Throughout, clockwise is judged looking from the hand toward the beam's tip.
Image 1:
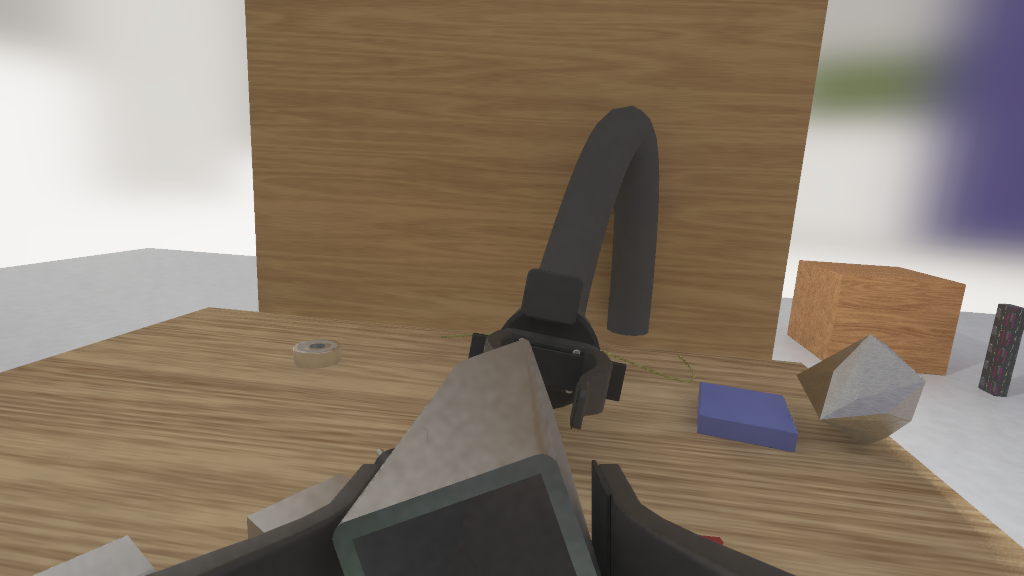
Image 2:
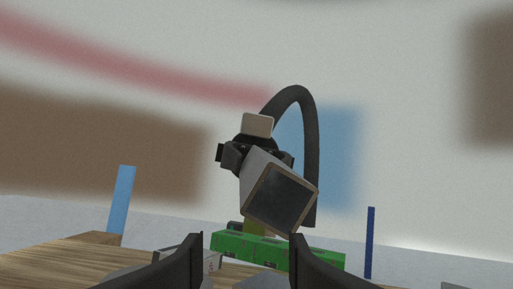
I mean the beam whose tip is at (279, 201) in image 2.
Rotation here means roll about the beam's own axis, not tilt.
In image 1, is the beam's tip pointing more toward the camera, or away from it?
away

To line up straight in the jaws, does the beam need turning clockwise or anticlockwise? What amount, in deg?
clockwise, 19.3°

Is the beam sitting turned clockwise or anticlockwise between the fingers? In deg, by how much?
anticlockwise, 19.3°
